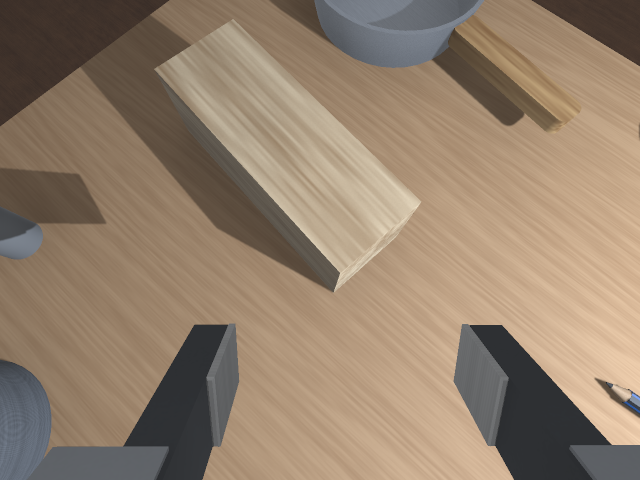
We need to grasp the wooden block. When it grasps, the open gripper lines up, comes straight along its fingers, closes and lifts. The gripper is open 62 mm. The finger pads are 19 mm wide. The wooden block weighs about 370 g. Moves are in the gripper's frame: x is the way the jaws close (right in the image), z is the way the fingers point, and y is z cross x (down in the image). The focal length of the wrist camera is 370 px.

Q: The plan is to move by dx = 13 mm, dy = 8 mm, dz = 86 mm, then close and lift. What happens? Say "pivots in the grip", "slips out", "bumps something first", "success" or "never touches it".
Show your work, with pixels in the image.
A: Open fingertips: [297, 265] and [418, 266]
Their height above the table: 61 mm
Way in: clear.
The fingers overlap it by 4 mm from their tips.
They meet a corner or a slope.
That's too steep for friction to hold.
Answer: slips out

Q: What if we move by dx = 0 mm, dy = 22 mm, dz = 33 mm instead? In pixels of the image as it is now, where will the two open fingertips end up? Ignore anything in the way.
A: [257, 349] and [418, 350]

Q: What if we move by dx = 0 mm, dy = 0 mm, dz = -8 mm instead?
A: [231, 371] and [468, 371]

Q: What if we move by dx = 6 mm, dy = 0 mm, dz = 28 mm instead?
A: [270, 305] and [445, 306]

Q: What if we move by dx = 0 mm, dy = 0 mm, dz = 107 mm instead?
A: [275, 236] and [386, 237]

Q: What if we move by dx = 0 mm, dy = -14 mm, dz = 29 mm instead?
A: [252, 266] and [431, 267]

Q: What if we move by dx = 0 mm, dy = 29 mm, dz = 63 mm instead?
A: [267, 326] and [400, 326]

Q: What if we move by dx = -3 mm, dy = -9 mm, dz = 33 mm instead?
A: [244, 276] and [416, 277]
